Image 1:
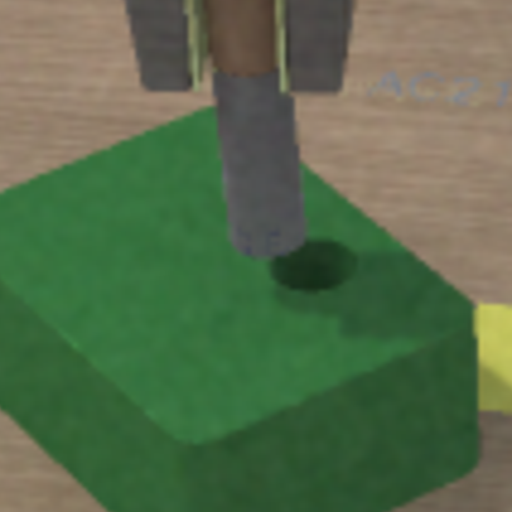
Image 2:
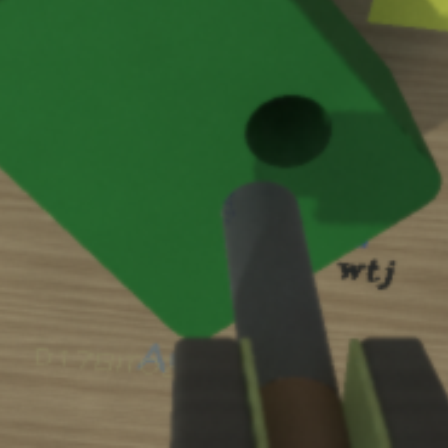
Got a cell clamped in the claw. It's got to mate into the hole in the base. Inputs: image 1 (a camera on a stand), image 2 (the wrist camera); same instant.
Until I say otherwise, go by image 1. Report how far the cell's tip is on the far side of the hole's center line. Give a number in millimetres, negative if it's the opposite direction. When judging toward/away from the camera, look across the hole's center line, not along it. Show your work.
Image 1: tip at (268, 236), hole at (312, 264)
Image 2: tip at (260, 209), hole at (288, 131)
Let g be the gap along the axis, d the offset away from image 1's camera, and s the offset to the right in image 1
s ≈ -5.8 mm
In image 1 it looks 4.1 mm out along the axis: 0.81 g + 0.59 d = 4.1
In image 2 it looks 8.8 mm out along the axis: 0.62 g - 0.78 d + 0.13 s = 8.8
Solving: g = 8.9 mm, d = -5.2 mm
So: -5.2
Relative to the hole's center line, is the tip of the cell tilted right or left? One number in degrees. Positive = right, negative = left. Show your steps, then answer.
Tip at (268, 236)
30 mm back along its center line: (249, 55)
If it were straight, that would be at (256, 51)
The difference has a component of 7.6 px left
At about 7.61 px/mm, that's 7.6 / 7.61 = 1.0 mm
Its tail end leans asin(1.0 / 30) = 2° that way, so its tip points right
So: +2
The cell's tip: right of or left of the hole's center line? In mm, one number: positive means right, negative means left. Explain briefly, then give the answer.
Tip at (268, 236), hole at (312, 264)
Gap along the axis ≈ 8.9 mm
Pushed straight in, it lands at (272, 289)
Its miss has a component of 42.2 px left
Scale that way ≈ 7.25 px/mm
Offset = 42.2 / 7.25 = 5.8 mm
So: -5.8
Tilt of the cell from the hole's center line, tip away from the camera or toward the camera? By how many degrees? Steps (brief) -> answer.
If it were straight, the cell would be seen about 54° from end-on
It's seen about 53° from end-on
Its tail end leans 54 - 53 = 1° toward the camera, so its tip points away from the camera
So: 1° away
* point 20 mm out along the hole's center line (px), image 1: (306, 145)
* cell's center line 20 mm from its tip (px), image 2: (280, 331)
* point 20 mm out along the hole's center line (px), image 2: (317, 232)
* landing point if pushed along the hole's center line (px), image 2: (250, 166)
